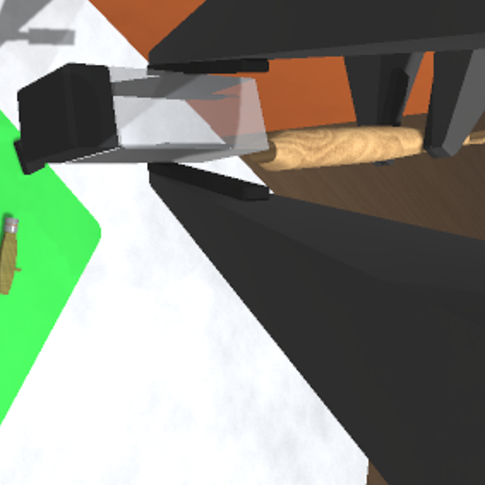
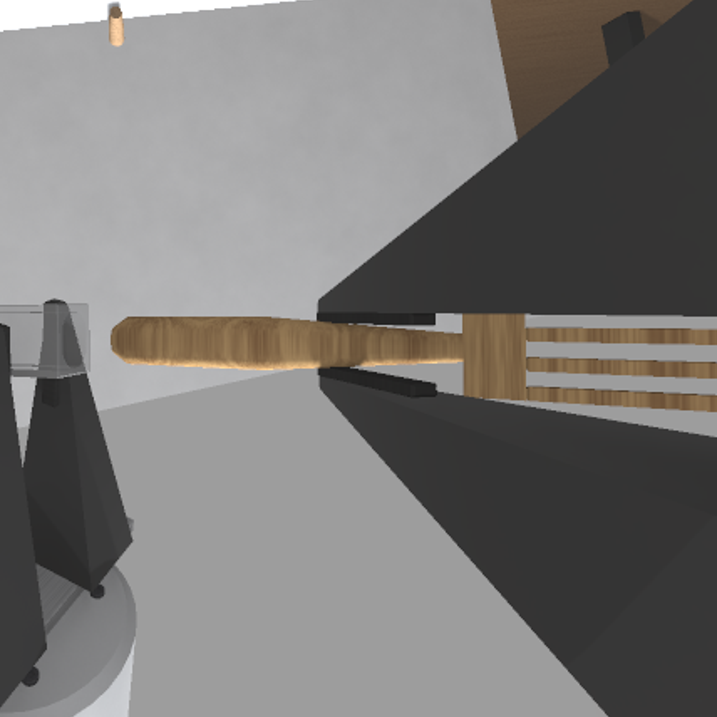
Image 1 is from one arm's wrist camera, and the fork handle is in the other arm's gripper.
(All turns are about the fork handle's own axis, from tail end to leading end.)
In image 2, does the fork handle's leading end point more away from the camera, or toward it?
Away
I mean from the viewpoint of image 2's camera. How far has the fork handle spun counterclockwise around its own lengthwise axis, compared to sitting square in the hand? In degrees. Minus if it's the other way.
0.0
